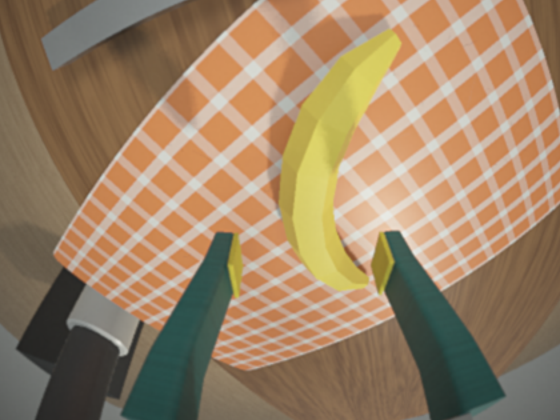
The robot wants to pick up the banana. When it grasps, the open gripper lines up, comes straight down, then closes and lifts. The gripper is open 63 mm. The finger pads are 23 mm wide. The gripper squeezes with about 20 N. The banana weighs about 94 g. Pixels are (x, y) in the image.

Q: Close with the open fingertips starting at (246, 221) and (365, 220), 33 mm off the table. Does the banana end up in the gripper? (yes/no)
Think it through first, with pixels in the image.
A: Way in: clear.
Between the pads: nothing. They close 6 mm short of it.
Answer: no
